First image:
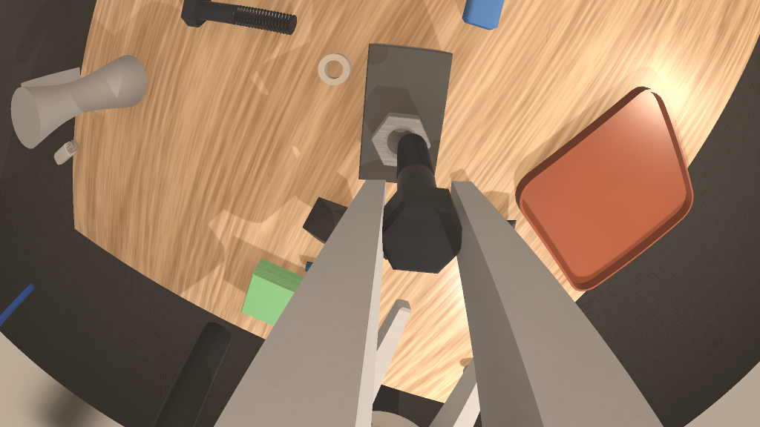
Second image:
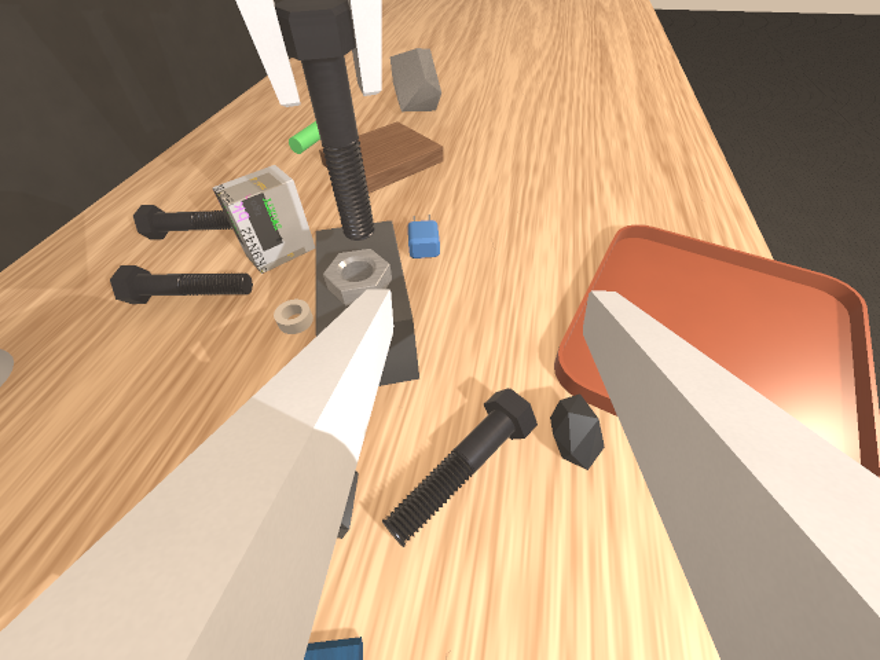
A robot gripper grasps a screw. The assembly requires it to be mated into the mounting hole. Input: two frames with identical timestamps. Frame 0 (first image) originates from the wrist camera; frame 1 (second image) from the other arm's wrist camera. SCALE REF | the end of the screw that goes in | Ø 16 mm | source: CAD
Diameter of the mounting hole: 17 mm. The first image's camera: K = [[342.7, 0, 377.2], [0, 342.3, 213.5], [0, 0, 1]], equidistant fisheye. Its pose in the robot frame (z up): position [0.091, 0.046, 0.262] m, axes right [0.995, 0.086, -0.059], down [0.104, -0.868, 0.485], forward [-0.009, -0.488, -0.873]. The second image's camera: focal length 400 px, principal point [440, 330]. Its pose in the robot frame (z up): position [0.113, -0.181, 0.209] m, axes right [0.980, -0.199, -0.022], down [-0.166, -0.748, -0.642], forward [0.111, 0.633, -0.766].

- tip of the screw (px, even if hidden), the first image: [412, 146]
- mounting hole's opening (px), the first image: [401, 142]
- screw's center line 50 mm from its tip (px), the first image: [416, 185]
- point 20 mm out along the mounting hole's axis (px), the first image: [401, 153]
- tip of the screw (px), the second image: [359, 231]
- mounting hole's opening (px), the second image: [356, 268]
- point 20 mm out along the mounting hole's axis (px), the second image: [349, 237]
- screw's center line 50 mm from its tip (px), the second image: [337, 129]
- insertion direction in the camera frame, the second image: [0.02, 0.64, 0.77]
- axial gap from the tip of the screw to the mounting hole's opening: 19.6 mm
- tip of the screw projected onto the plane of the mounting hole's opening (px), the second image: [365, 261]
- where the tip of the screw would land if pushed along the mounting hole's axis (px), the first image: [411, 136]

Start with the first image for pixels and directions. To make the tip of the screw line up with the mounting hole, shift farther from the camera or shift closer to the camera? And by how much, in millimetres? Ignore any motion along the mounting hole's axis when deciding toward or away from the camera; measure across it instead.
farther, 3.4 mm

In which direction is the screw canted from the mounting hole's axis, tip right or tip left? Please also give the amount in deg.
0 deg

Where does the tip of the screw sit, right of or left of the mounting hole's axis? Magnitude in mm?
right, 6.0 mm

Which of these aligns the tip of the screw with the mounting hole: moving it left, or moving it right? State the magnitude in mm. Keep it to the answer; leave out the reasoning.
left, 6.0 mm

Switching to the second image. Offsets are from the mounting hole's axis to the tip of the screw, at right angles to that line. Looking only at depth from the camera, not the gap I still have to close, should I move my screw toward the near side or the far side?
Toward the near side.

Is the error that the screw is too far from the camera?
Yes
